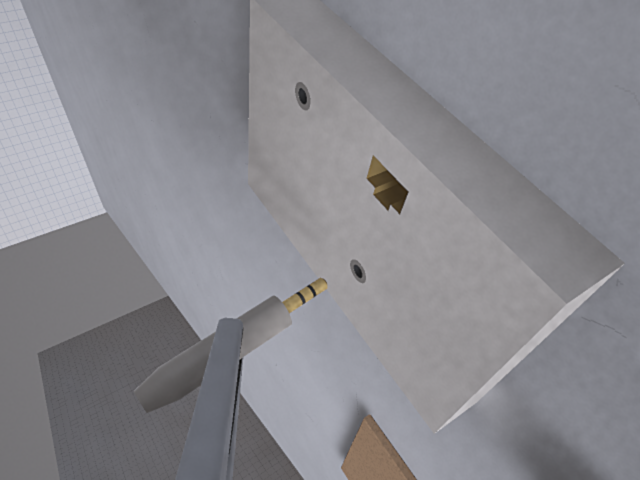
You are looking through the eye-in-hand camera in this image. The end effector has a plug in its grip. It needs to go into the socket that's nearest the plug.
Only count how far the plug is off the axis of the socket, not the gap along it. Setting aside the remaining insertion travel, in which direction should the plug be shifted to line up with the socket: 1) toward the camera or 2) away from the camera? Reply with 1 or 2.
1

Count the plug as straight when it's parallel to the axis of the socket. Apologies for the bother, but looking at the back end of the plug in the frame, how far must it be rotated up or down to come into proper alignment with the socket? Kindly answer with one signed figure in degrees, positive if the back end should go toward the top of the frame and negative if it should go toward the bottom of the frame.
+6°

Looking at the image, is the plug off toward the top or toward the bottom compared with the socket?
It's off toward the top of the image.

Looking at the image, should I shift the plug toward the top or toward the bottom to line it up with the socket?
Shift it toward the bottom of the image.

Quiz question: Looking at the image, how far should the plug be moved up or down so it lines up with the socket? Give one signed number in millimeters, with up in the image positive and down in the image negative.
-1 mm
